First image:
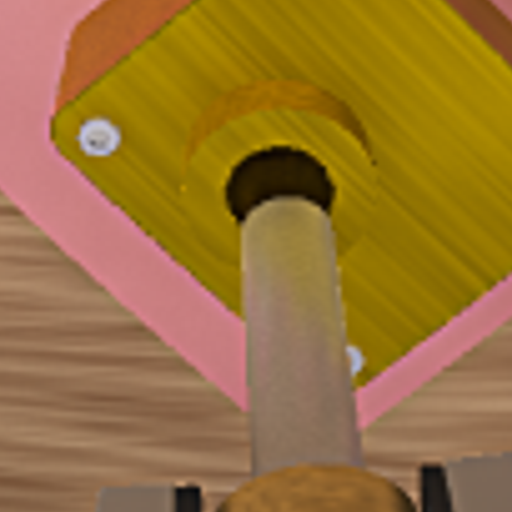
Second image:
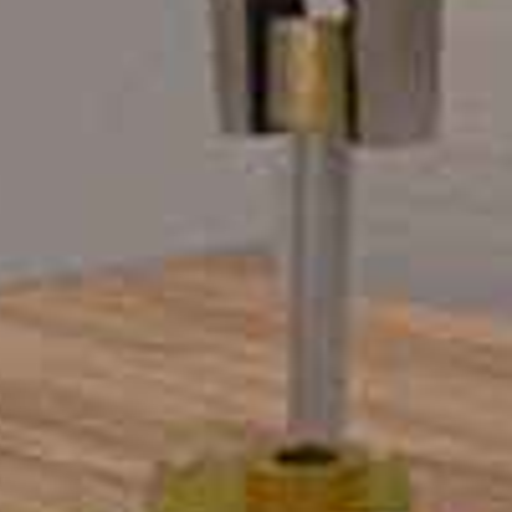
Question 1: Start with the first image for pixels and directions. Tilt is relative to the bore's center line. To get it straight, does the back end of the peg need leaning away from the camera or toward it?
Toward the camera

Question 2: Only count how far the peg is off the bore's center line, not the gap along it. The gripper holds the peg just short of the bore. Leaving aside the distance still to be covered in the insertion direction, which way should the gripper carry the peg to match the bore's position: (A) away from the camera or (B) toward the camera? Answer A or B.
B

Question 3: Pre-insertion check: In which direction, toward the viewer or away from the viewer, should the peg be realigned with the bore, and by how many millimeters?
Toward the viewer, 3.7 mm
